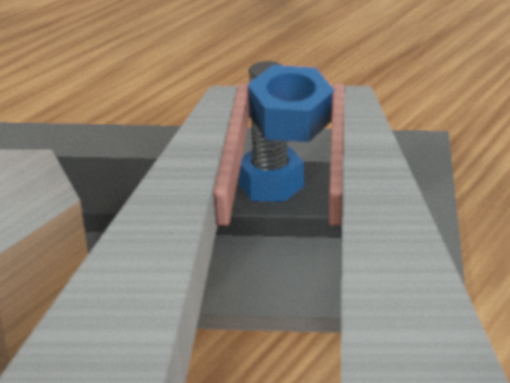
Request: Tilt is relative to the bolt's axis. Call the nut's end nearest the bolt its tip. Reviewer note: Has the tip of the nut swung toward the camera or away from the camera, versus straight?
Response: The tip has swung 8° away from the camera.
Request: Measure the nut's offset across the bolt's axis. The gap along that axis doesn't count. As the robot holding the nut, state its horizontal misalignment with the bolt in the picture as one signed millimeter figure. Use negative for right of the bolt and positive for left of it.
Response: -4.2 mm
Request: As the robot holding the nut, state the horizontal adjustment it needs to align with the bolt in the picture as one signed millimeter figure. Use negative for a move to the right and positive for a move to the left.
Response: +4.2 mm
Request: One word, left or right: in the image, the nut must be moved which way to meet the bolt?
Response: left
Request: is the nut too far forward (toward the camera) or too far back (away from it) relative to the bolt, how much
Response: too far forward, 39.1 mm
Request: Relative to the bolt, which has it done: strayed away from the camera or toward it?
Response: toward
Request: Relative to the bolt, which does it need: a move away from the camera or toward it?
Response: away
